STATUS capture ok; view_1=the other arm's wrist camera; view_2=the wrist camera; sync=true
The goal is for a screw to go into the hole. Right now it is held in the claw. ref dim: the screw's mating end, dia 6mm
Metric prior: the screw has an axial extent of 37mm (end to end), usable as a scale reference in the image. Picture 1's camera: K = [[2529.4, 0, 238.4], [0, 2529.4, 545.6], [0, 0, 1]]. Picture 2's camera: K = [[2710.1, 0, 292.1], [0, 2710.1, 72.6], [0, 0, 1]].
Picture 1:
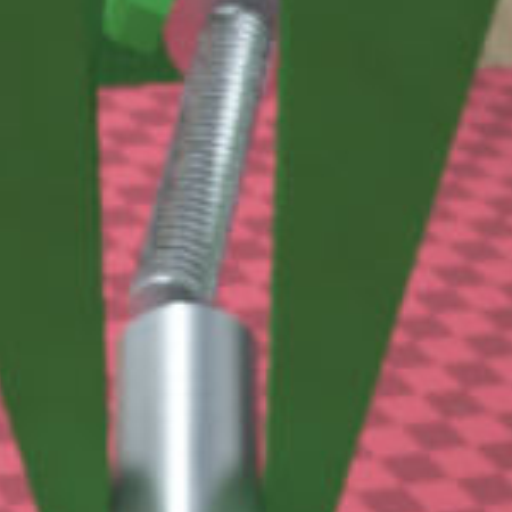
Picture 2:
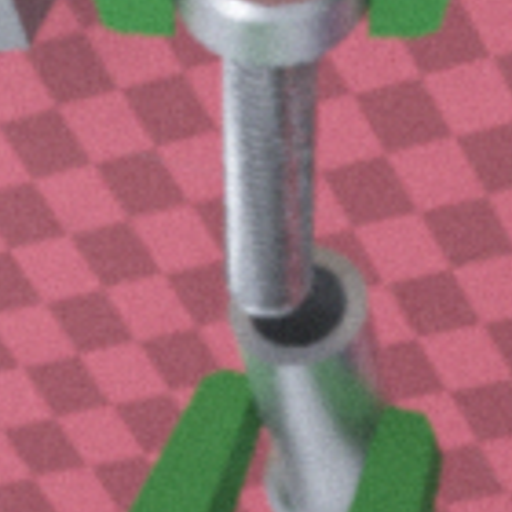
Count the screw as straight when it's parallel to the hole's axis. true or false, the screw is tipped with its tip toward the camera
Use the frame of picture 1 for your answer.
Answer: true

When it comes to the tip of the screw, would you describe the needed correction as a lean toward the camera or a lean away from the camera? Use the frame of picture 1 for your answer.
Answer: Away

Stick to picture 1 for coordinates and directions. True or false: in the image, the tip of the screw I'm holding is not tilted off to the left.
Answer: False

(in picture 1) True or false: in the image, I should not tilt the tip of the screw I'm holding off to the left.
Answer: True

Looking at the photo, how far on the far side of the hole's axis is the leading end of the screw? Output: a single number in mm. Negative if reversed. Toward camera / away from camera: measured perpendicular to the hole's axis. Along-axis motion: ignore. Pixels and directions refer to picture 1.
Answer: -0.6

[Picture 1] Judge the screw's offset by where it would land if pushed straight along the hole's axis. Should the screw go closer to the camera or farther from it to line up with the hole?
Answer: Farther

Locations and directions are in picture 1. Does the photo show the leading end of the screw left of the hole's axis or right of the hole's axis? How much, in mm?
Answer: Left, 1.3 mm

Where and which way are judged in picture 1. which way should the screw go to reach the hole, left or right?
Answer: right
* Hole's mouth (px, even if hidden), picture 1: [187, 356]
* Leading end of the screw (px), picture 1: [168, 312]
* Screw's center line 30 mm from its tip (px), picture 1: [233, 55]
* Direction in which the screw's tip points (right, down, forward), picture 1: [-0.14, 0.71, -0.69]
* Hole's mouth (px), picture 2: [297, 304]
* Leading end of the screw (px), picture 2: [269, 281]
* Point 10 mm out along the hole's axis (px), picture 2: [274, 226]
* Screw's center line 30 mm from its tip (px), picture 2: [271, 11]
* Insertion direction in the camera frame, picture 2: [0.15, 0.59, 0.80]
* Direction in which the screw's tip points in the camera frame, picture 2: [-0.01, 0.59, 0.81]
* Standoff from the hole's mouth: 3.6 mm
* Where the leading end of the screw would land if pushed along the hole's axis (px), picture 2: [277, 308]
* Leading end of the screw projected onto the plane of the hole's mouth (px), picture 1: [168, 349]

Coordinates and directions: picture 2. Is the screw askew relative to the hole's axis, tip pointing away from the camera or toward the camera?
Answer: Away

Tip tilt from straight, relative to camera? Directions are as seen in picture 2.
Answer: 3° away from the camera.

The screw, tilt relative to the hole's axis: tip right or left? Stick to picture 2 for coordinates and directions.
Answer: Left

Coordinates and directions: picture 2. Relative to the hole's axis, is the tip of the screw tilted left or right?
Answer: Left
